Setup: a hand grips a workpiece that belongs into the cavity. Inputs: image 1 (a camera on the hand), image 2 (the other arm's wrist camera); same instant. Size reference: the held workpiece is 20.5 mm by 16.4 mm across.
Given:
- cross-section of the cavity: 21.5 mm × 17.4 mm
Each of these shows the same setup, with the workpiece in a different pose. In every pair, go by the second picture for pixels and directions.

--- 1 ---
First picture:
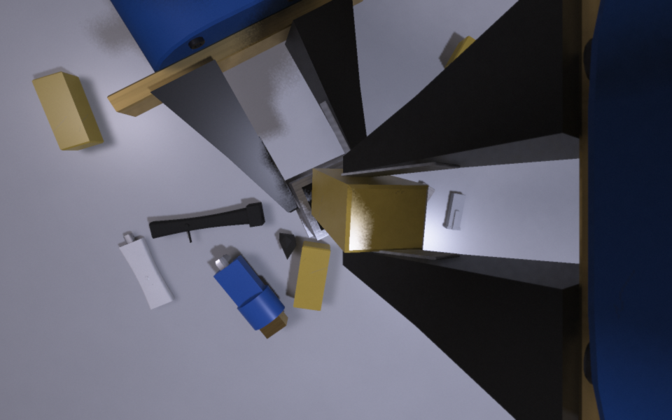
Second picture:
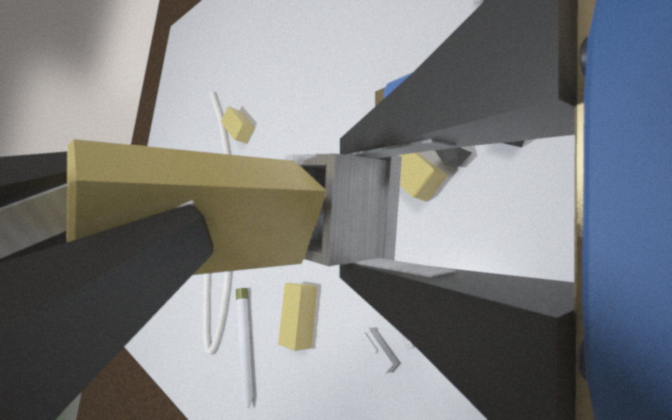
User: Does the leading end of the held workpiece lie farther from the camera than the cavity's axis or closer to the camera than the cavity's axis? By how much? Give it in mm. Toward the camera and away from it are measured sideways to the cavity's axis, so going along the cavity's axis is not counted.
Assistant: closer, 1.8 mm

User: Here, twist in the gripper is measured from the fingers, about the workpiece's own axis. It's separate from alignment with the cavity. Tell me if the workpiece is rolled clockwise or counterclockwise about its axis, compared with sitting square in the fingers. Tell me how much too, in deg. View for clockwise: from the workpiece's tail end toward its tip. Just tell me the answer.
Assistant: counterclockwise, 1 degree

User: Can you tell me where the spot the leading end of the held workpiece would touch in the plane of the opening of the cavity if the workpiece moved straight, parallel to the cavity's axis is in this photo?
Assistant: (305, 211)

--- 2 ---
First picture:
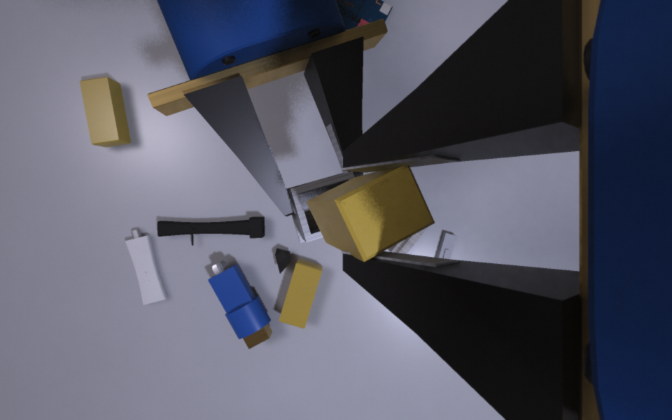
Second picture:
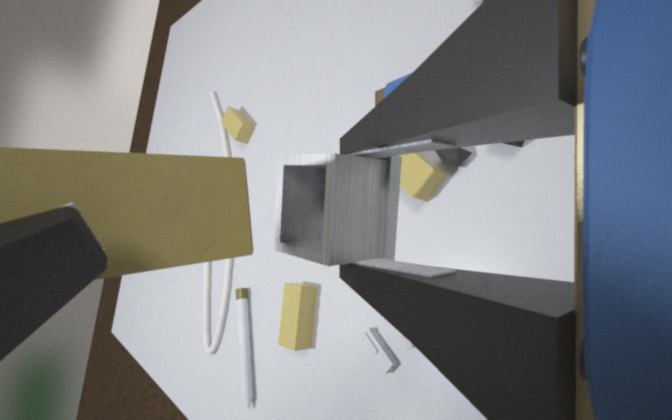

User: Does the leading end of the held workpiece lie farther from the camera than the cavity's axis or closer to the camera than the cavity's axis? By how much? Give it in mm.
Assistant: farther, 1.7 mm

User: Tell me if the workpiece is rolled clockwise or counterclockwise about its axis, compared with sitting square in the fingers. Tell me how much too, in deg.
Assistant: counterclockwise, 26 degrees

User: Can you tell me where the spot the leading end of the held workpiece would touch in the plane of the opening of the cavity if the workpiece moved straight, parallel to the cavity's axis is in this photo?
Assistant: (297, 208)
